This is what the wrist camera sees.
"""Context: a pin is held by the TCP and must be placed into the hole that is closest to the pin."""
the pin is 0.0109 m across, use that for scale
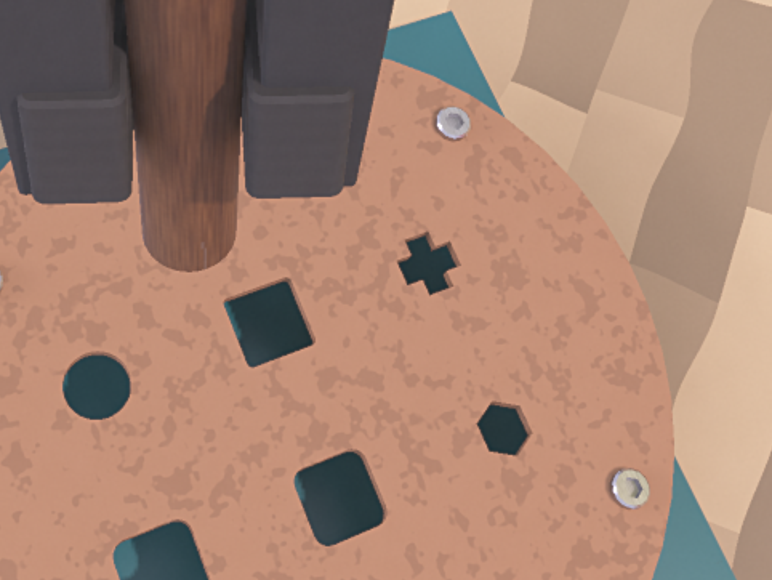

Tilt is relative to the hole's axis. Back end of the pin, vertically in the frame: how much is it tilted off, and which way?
9°, up
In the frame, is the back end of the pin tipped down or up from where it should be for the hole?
up
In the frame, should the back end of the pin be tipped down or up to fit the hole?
down
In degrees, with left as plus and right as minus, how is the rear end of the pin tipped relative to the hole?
+6°
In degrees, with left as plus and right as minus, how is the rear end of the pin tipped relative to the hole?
+6°
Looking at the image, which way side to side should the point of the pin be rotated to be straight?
Left
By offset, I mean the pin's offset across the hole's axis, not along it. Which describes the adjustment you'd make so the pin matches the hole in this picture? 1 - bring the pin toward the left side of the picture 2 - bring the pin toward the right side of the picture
1
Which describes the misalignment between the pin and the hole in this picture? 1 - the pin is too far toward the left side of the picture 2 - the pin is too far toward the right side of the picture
2
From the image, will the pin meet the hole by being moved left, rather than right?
Yes
